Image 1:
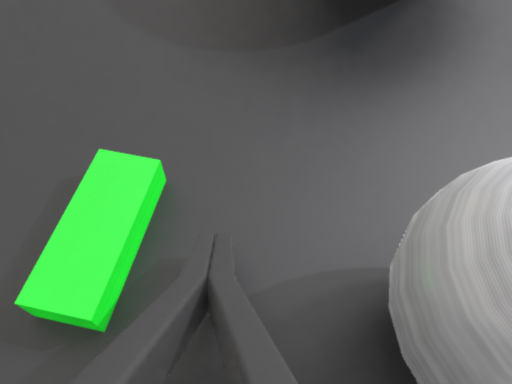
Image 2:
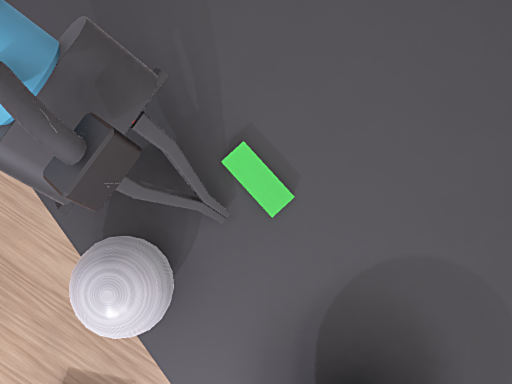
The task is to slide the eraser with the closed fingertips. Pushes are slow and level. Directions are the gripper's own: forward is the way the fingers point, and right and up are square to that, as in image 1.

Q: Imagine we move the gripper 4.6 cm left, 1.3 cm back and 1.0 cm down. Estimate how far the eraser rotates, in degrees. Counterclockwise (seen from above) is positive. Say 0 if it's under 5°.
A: -34

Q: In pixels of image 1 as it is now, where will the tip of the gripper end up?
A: (49, 302)

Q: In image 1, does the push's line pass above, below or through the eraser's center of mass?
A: Below it

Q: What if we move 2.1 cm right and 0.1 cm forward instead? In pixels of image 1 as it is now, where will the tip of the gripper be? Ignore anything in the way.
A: (284, 249)

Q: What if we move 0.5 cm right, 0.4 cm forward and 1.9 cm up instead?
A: (231, 189)

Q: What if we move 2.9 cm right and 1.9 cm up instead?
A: (314, 195)
